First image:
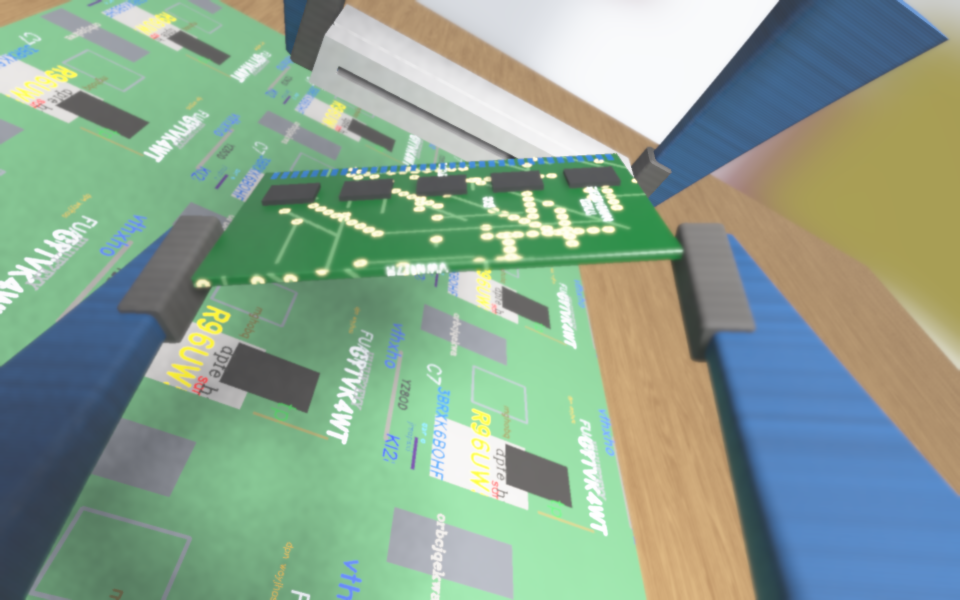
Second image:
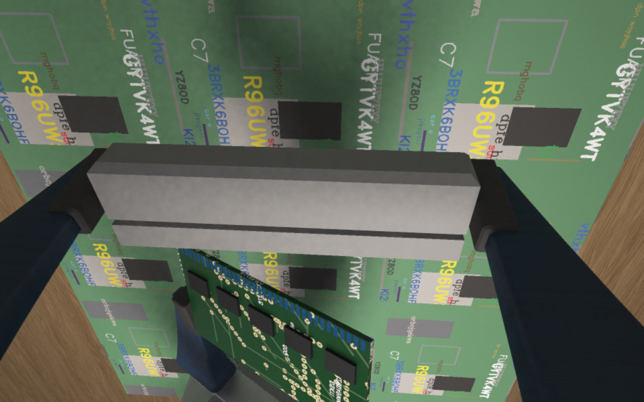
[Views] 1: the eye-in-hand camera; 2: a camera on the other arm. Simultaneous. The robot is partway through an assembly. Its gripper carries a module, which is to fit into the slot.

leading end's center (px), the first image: (441, 166)
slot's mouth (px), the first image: (484, 145)
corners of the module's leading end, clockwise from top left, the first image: (273, 172), (609, 153), (608, 160), (274, 179)
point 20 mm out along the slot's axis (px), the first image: (480, 190)
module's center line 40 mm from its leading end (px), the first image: (438, 259)
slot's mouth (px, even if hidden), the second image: (287, 236)
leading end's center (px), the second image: (259, 282)
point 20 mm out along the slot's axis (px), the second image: (292, 286)
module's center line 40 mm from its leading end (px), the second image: (269, 374)
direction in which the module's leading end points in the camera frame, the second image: [-0.01, -0.87, -0.50]
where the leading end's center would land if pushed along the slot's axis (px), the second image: (251, 235)
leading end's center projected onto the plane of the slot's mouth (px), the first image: (449, 126)
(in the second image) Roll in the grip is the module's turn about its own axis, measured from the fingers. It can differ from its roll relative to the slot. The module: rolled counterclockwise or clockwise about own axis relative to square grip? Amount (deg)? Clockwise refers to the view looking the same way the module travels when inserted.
counterclockwise, 1°
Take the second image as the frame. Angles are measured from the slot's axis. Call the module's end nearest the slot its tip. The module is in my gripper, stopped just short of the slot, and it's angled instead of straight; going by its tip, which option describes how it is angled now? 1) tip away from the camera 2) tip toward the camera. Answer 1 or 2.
1
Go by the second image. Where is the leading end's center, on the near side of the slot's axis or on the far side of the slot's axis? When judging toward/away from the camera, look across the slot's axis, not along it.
far side
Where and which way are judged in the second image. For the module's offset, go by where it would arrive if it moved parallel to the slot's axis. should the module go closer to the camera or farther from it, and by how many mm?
closer to the camera, 2.2 mm
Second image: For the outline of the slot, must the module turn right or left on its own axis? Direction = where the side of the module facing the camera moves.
right
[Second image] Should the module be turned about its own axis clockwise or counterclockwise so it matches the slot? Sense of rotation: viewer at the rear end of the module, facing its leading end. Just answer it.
clockwise
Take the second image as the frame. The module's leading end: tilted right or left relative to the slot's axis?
right
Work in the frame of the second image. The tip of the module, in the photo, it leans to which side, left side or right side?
right
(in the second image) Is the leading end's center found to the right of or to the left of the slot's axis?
left
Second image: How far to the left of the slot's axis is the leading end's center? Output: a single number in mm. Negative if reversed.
9.0
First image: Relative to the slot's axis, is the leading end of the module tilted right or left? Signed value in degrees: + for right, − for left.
-4
